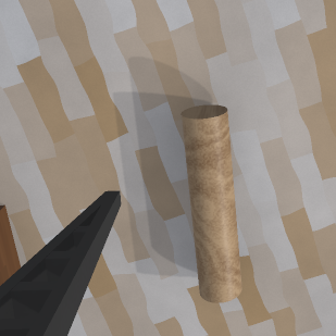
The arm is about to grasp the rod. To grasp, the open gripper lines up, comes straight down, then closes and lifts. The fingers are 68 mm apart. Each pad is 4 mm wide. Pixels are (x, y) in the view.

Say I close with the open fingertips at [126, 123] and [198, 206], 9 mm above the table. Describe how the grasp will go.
A finger hits the rod on the way in.
